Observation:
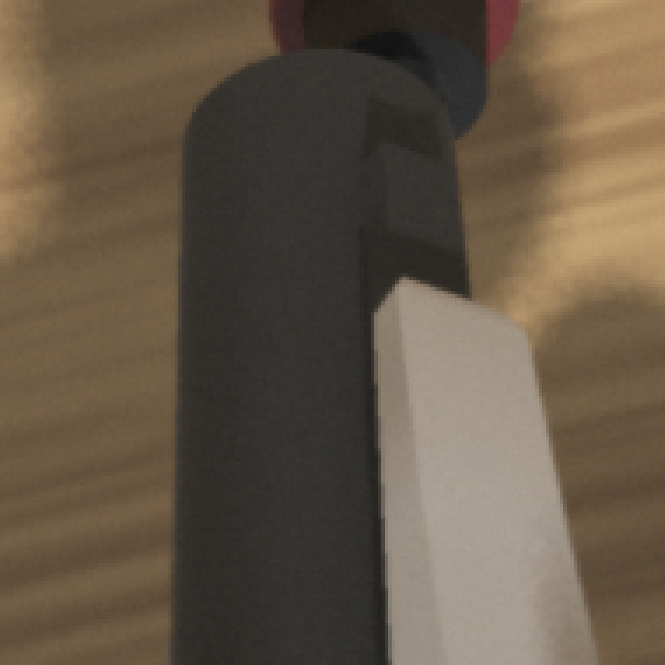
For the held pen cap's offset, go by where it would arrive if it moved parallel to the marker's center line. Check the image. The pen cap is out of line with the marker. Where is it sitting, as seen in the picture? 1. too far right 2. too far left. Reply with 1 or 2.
2

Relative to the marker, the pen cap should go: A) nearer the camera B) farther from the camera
B

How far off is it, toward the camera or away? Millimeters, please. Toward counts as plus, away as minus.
+3.2 mm

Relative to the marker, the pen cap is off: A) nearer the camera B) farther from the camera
A
